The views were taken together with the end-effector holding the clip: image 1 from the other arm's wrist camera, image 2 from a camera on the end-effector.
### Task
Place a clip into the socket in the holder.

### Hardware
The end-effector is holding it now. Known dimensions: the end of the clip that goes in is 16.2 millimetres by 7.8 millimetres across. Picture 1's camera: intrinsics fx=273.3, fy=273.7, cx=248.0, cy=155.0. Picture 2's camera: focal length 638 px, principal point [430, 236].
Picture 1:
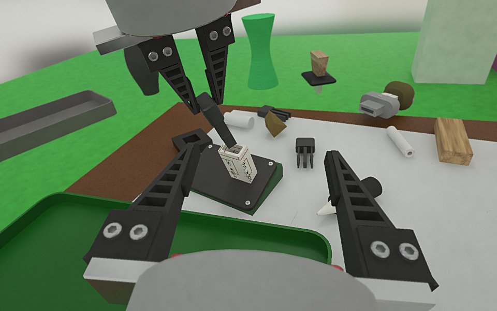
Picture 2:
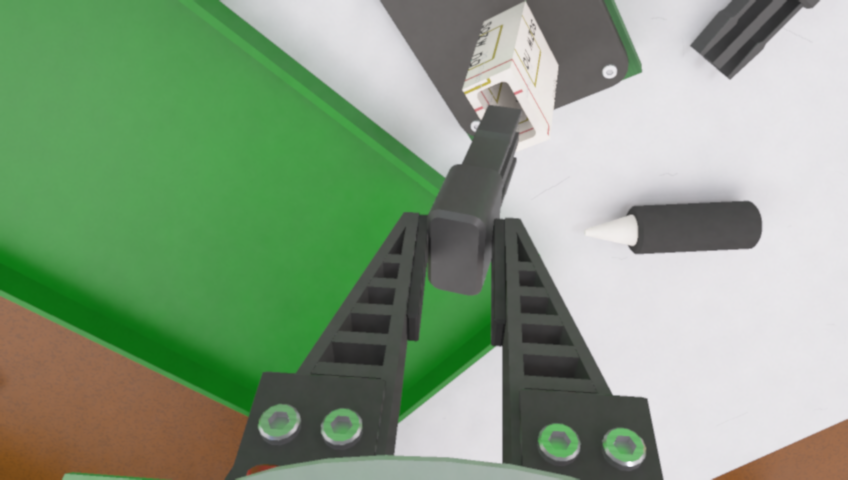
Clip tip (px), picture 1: [229, 141]
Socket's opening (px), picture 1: [232, 148]
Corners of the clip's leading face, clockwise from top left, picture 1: [221, 139], [229, 133], [237, 143], [228, 149]
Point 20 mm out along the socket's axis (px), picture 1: [224, 131]
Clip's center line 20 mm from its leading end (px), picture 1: [218, 124]
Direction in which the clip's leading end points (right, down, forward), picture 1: [0.34, 0.60, 0.73]
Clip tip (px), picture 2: [502, 134]
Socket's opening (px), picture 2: [506, 114]
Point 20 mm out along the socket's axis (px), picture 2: [496, 163]
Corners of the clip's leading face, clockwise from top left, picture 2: [488, 104], [522, 109], [516, 163], [484, 157]
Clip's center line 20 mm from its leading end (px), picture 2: [483, 184]
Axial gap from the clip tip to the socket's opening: 8.4 mm
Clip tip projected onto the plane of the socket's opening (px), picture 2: [506, 115]
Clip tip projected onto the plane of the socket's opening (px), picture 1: [232, 148]

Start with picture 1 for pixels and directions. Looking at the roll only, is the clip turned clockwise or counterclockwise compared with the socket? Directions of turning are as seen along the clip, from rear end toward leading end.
Clockwise

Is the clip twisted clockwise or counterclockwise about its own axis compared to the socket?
Clockwise

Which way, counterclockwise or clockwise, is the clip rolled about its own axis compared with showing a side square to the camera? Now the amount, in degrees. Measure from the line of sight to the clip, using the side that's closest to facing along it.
3.9° counterclockwise

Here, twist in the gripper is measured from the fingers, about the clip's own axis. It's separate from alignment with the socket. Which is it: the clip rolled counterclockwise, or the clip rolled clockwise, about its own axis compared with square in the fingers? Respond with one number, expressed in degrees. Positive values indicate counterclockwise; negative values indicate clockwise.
0.9

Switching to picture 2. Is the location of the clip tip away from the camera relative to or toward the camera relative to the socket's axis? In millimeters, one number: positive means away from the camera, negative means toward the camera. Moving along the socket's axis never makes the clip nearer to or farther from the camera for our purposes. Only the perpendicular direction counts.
0.1
